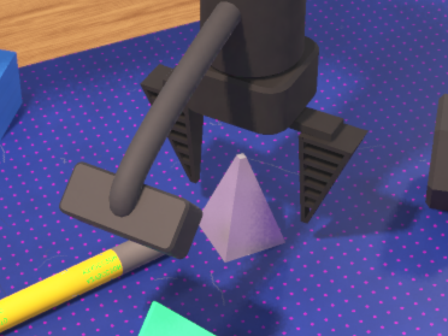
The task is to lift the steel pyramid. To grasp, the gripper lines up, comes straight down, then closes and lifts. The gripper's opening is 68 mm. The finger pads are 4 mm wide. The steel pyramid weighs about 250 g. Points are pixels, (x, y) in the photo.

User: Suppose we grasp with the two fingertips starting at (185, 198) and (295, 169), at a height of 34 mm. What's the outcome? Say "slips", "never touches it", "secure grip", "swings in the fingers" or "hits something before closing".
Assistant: secure grip
